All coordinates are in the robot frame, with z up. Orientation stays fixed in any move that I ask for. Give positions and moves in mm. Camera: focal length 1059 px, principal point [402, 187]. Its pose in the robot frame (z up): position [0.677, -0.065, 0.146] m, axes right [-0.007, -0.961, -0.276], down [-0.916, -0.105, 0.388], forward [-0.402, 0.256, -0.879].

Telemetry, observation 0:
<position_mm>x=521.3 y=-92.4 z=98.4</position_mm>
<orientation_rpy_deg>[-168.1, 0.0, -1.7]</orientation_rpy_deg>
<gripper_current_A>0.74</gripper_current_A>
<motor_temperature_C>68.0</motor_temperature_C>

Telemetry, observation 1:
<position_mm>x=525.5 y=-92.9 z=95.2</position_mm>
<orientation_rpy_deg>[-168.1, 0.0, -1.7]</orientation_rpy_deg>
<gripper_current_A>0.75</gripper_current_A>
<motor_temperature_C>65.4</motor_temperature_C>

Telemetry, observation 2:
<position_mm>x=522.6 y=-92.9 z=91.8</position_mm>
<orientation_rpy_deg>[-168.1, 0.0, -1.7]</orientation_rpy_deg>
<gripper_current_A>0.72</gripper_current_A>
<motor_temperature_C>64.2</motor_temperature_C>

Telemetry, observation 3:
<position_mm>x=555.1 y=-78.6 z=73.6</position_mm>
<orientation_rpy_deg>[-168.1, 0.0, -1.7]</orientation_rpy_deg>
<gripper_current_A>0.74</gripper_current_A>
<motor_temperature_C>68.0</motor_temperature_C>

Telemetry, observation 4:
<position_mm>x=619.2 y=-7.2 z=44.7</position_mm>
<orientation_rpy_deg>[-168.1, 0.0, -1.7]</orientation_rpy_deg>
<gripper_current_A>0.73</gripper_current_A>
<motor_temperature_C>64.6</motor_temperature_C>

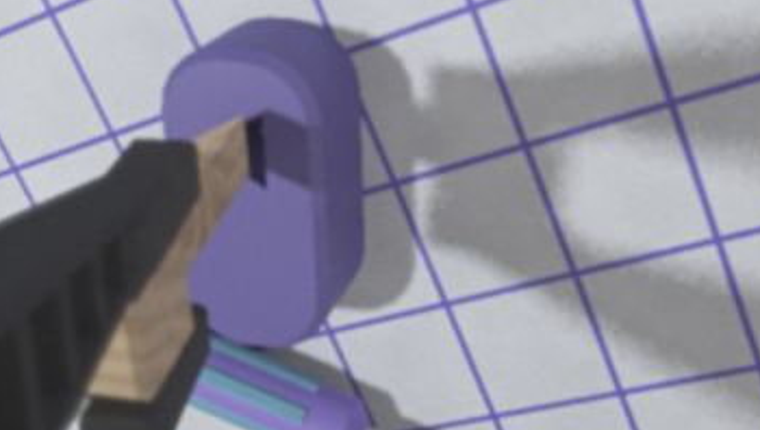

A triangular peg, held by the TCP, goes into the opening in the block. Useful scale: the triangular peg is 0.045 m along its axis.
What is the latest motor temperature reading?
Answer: 64.6 C
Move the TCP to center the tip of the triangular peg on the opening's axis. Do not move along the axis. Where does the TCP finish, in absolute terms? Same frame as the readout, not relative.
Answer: x=616.8 y=-7.8 z=44.7
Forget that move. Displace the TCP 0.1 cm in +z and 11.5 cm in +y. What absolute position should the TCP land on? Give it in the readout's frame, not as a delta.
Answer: x=619.2 y=107.8 z=45.7
